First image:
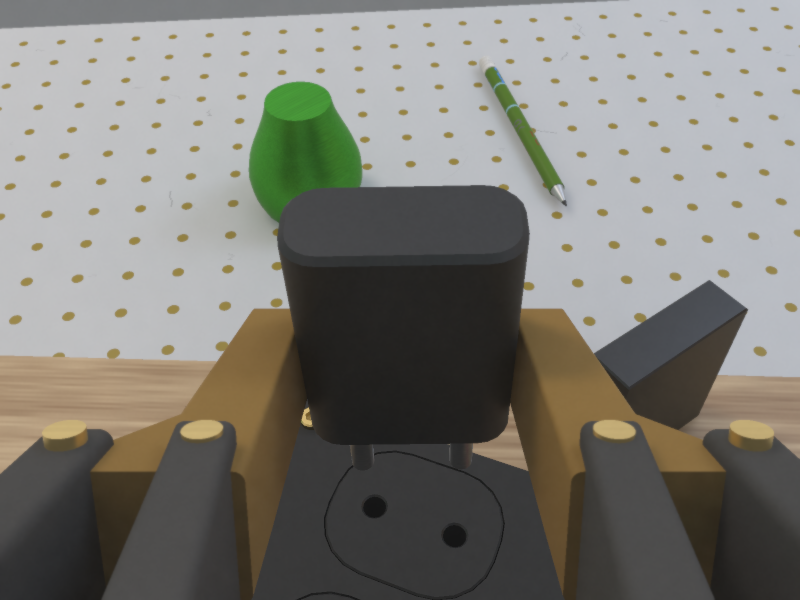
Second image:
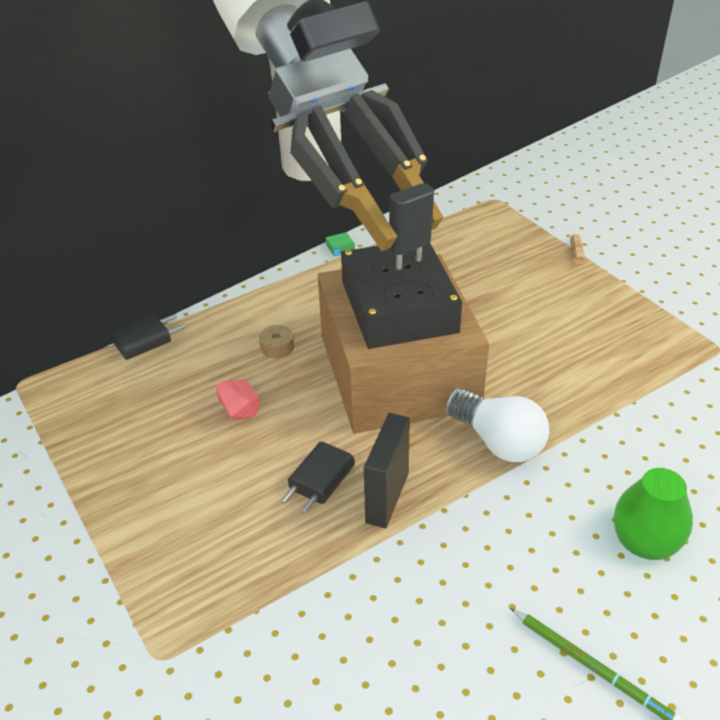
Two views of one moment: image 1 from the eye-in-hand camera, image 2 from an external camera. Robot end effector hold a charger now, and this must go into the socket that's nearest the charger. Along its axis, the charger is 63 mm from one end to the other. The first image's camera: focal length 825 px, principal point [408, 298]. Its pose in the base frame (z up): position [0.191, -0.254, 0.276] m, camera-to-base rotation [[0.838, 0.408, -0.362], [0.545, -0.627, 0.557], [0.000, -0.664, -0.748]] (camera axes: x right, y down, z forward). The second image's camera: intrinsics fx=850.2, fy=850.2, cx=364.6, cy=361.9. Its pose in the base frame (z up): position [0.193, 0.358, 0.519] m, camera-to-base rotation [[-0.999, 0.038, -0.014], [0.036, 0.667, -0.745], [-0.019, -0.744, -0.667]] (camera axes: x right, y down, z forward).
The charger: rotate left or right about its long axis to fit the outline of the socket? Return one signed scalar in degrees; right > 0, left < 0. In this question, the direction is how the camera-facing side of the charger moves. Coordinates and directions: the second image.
-21

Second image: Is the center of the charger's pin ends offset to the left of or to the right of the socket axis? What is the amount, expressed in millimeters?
0.3 mm left

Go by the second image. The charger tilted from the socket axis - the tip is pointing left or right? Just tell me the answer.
left

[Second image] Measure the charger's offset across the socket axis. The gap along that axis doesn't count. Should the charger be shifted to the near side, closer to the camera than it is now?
Yes

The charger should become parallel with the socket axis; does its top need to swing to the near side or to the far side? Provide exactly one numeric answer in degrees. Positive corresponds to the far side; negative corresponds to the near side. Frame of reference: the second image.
0
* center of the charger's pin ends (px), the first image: [411, 461]
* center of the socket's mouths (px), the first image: [414, 520]
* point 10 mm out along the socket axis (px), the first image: [414, 498]
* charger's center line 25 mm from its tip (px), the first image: [409, 385]
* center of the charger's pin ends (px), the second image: [408, 264]
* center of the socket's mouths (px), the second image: [408, 293]
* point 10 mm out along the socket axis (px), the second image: [408, 283]
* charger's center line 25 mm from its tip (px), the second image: [410, 237]
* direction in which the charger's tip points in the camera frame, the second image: [-0.01, 0.75, 0.67]
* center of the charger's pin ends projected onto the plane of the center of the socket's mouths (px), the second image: [408, 292]
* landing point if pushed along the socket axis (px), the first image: [411, 526]
